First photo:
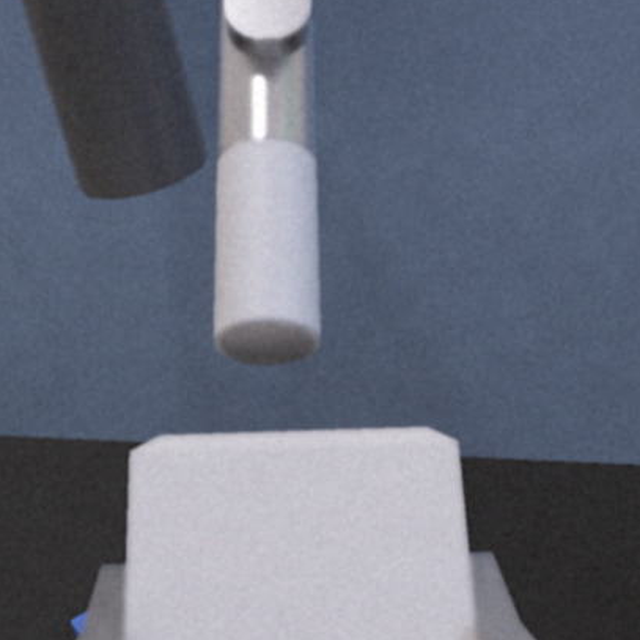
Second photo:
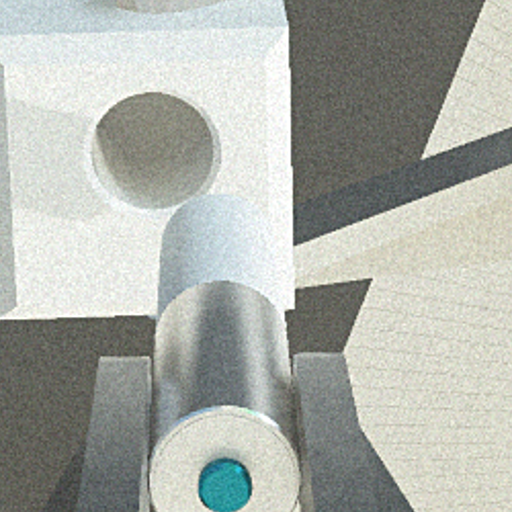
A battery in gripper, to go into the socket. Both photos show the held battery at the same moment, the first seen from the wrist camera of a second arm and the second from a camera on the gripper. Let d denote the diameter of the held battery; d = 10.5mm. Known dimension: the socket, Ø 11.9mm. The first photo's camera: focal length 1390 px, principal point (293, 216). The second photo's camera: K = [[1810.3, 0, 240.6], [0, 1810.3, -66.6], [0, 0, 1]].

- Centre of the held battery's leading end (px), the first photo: (267, 345)
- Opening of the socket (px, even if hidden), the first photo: (324, 473)
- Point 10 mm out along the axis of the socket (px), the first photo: (320, 380)
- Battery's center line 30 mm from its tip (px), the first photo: (266, 98)
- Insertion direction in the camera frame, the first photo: [0.03, 0.86, -0.51]
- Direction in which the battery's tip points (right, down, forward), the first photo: [0.01, 0.86, -0.52]
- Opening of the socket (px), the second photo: (152, 153)
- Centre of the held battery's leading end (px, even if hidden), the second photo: (218, 246)
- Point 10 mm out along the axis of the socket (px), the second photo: (149, 189)
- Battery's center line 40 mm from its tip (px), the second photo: (224, 453)
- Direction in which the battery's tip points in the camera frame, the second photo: [-0.02, -0.19, 0.98]
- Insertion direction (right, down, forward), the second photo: [-0.03, -0.21, 0.98]
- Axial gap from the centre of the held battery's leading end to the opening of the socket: 11.2 mm
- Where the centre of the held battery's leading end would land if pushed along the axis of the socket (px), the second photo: (216, 203)
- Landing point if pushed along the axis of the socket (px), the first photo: (270, 452)

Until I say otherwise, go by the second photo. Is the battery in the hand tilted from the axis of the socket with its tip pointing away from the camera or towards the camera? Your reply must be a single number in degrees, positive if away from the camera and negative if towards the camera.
1

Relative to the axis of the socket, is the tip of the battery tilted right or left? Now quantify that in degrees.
0 degrees

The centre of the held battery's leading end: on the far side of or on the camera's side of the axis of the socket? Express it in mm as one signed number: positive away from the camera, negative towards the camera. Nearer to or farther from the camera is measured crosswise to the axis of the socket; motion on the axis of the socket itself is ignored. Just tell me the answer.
5.0

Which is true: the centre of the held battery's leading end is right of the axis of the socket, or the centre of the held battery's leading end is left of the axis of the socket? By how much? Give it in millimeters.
Right, 6.3 mm

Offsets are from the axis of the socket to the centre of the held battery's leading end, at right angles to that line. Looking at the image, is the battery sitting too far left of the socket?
No
